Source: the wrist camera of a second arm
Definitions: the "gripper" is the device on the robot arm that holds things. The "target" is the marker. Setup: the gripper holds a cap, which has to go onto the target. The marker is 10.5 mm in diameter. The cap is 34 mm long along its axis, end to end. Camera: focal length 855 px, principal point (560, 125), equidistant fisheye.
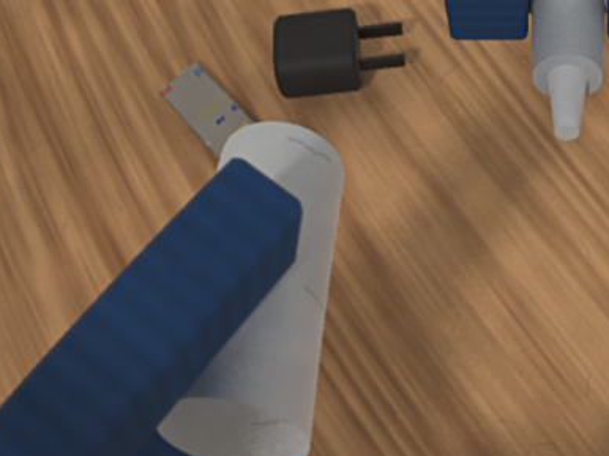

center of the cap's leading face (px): (282, 166)
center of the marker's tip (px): (566, 132)
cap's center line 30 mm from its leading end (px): (237, 398)
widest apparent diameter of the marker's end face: 25 px
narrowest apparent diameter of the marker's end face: 15 px
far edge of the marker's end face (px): (564, 139)
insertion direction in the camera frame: [0.01, -0.80, 0.61]
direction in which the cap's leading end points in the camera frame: [-0.07, -0.68, 0.73]
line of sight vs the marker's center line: 53 degrees
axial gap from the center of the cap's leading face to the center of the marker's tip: 13 mm
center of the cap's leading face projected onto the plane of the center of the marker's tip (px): (303, 81)
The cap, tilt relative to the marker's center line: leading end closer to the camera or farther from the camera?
farther
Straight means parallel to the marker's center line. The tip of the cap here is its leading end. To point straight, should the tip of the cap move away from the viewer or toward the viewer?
toward
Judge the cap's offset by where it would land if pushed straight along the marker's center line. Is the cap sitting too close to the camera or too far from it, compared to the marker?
Too close
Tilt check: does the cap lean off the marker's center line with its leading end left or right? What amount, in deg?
left, 3 degrees
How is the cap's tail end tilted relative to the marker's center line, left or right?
right
